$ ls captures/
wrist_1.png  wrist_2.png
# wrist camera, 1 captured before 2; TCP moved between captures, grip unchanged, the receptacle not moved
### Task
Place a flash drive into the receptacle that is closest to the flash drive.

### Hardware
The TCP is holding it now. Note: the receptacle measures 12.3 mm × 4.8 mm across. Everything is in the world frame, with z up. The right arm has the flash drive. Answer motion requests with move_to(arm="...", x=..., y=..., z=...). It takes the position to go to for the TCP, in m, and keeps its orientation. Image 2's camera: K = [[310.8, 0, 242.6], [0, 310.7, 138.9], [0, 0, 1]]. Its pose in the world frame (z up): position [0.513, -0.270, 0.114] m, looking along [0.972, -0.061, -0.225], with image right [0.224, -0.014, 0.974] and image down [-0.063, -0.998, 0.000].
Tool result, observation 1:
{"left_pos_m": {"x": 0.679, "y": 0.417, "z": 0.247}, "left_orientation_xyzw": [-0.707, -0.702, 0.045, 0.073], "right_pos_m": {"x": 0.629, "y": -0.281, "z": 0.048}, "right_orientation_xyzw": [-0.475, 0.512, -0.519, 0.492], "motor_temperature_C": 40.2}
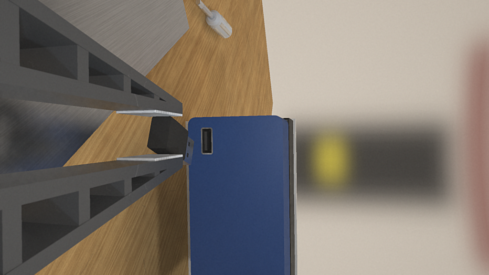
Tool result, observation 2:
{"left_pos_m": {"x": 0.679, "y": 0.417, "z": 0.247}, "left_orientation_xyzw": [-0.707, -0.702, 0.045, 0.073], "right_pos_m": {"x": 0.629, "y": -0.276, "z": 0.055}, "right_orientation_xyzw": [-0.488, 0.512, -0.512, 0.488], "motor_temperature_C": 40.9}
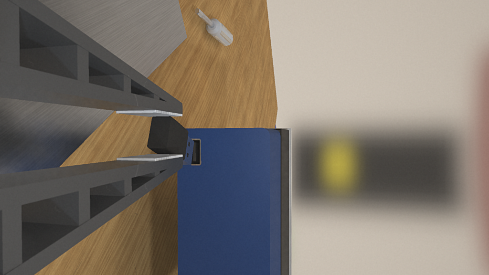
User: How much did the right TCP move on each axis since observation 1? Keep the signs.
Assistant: {"x": 0.000, "y": 0.005, "z": 0.007}
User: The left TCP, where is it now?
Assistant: {"x": 0.679, "y": 0.417, "z": 0.247}
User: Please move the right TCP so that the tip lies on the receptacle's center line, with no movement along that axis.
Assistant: move_to(arm="right", x=0.629, y=-0.276, z=0.055)
